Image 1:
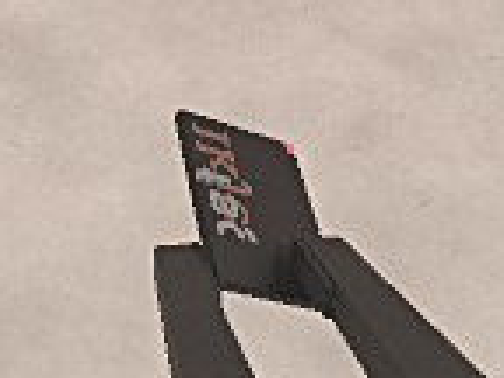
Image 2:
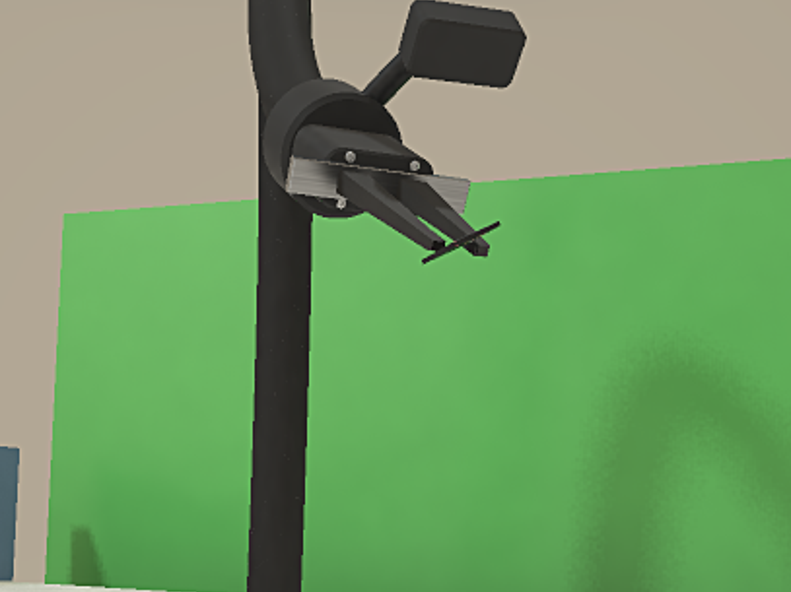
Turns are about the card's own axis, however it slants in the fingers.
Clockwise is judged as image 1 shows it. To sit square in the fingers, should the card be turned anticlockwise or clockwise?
anticlockwise

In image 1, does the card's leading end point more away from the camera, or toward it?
away

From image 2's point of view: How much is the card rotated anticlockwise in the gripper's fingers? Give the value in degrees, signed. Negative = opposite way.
29
